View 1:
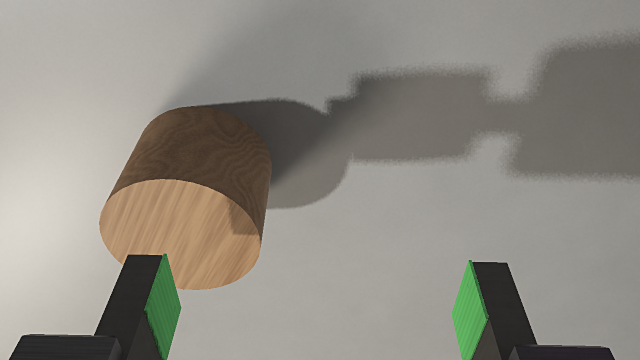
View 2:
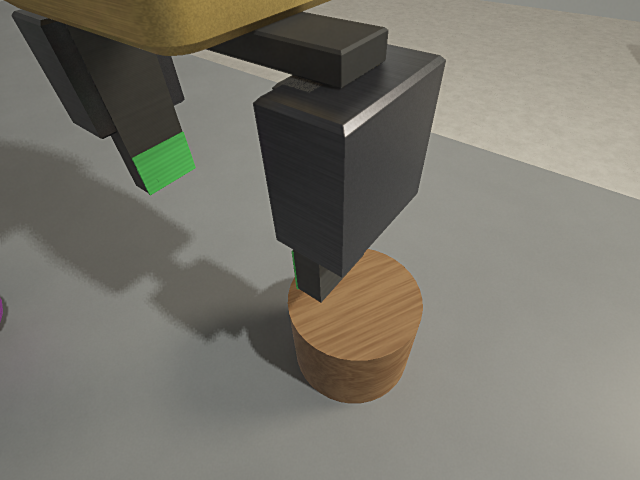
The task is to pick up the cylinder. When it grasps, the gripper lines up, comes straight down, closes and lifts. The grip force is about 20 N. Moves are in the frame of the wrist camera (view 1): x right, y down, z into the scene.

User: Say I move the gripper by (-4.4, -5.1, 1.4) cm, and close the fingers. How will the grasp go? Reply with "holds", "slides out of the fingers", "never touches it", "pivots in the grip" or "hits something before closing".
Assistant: never touches it

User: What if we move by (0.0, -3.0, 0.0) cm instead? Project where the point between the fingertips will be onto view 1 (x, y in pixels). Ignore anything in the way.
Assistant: (317, 169)
